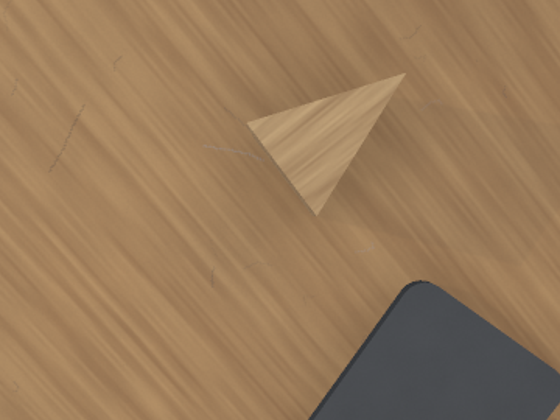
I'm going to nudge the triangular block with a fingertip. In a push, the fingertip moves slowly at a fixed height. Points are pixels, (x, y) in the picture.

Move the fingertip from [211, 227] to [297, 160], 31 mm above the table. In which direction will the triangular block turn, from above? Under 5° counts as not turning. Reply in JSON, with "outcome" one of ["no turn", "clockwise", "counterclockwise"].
{"outcome": "no turn"}
